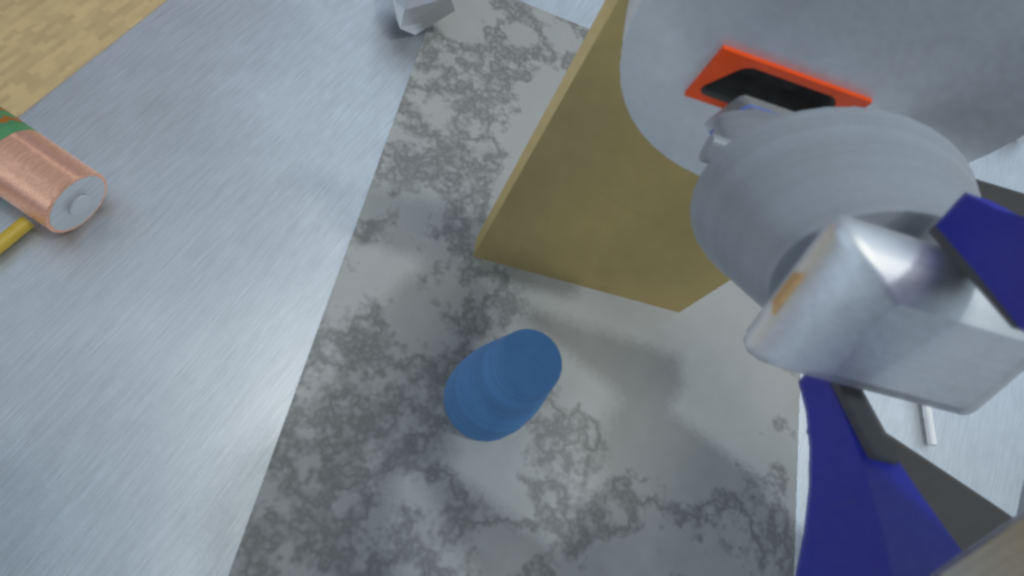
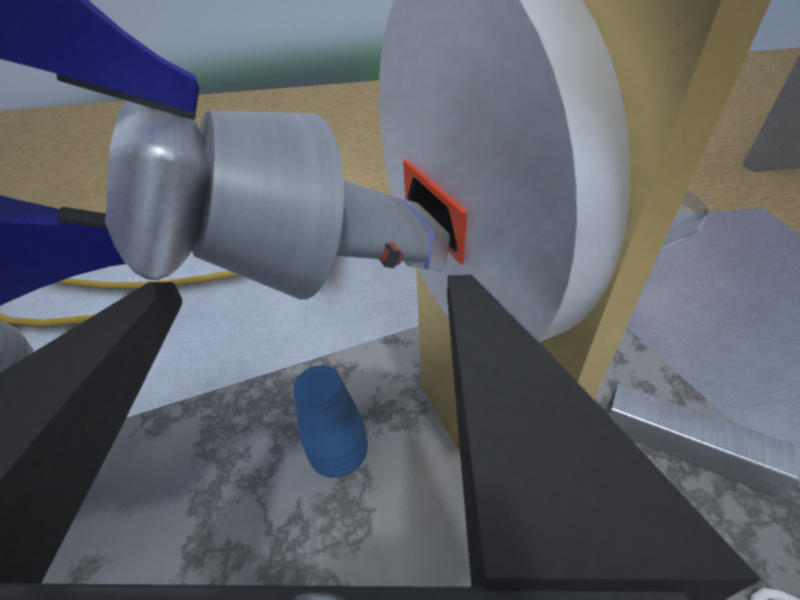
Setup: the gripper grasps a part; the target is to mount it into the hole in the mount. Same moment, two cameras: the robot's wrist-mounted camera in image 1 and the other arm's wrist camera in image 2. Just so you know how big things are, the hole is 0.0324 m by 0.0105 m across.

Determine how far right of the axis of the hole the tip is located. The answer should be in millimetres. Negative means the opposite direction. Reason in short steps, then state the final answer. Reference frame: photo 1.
Tip at [770, 124], hole at [776, 98]
Gap along the axis ≈ 2.4 mm
Pushed straight in, it lands at [770, 116]
Its miss has a component of 5.9 px left
Scale that way ≈ 4.49 px/mm
Offset = 5.9 / 4.49 = 1.3 mm
Answer: -1.3
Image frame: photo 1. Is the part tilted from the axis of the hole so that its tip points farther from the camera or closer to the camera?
farther
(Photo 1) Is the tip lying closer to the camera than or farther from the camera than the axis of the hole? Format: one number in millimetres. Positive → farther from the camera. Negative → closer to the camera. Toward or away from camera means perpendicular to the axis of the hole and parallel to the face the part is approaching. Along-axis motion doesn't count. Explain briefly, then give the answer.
Photo 1: tip at [770, 124], hole at [776, 98]
Photo 2: tip at [427, 232], hole at [430, 209]
Let g be the gap along the axis, d the offset away from photo 1's camera, and s the offset to the right in photo 1
s ≈ -1.3 mm
In photo 1 it looks 5.9 mm out along the axis: 0.76 g + 0.65 d = 5.9
In photo 2 it looks 6.4 mm across the axis (down is positive): 1.0 d - 0.06 s = 6.4
Solving: g = 2.4 mm, d = 6.3 mm
Answer: +6.3
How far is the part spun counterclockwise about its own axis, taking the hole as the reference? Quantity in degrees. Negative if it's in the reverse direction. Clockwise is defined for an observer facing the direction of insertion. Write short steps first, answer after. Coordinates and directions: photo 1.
Across its tip, its midline runs from [759, 141] to [781, 107]
Matched to the hole, that would run from [759, 141] to [781, 107]
So it's rolled about 0°
Answer: 0
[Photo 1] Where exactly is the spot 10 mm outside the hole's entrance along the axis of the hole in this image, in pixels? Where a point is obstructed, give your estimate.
[776, 133]
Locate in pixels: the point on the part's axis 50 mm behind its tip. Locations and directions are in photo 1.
[851, 242]
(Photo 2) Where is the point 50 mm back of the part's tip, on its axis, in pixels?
[264, 197]
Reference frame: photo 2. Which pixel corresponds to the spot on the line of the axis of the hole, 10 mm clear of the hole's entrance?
[400, 217]
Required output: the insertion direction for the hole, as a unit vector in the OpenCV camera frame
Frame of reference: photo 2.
[0.91, -0.31, 0.26]
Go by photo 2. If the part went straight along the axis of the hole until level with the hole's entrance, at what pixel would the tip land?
[434, 229]
